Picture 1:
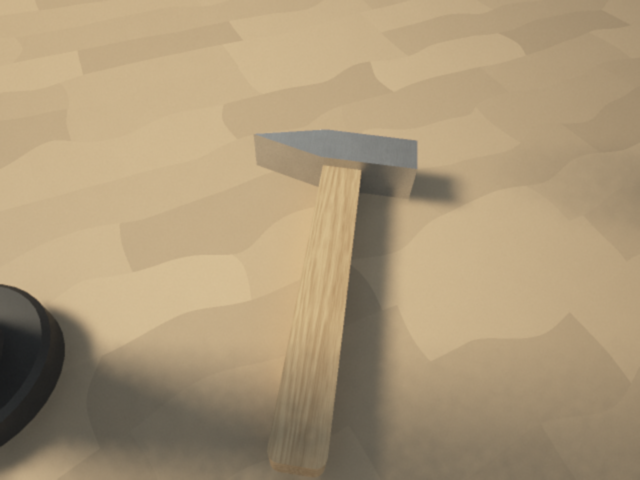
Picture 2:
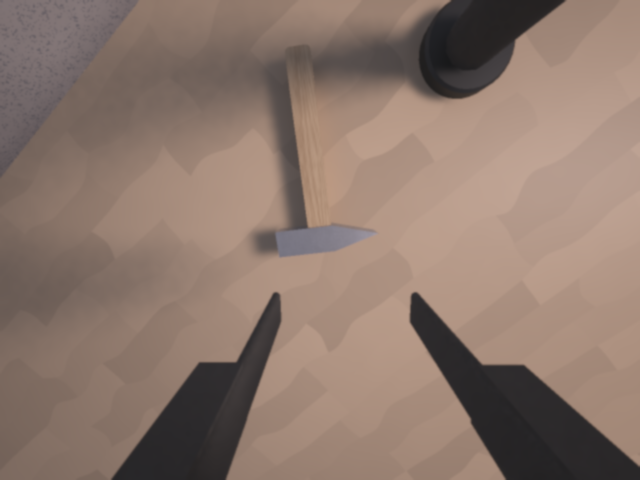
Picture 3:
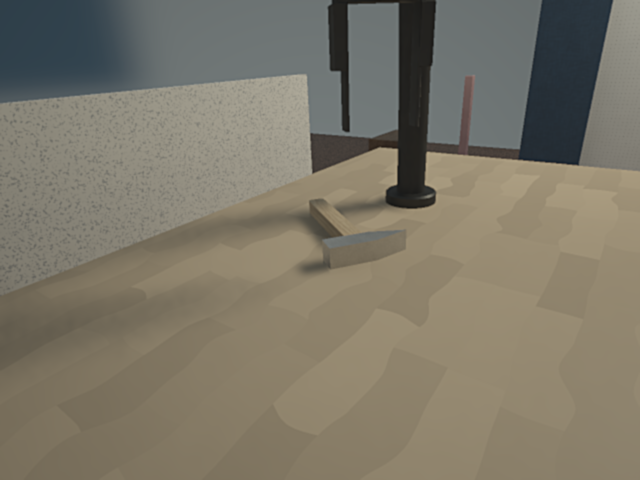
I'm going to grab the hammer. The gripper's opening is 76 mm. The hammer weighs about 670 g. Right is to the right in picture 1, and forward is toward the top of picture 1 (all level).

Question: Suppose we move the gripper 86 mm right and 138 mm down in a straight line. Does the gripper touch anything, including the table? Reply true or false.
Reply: false
